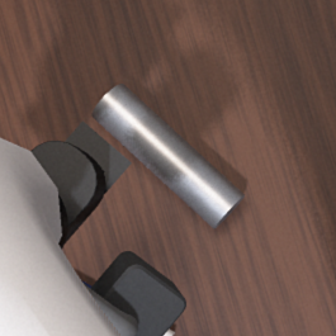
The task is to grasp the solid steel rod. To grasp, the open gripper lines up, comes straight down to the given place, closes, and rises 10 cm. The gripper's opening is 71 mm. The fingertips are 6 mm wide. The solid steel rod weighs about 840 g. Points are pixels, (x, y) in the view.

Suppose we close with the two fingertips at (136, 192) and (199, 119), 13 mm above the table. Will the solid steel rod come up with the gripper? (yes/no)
yes
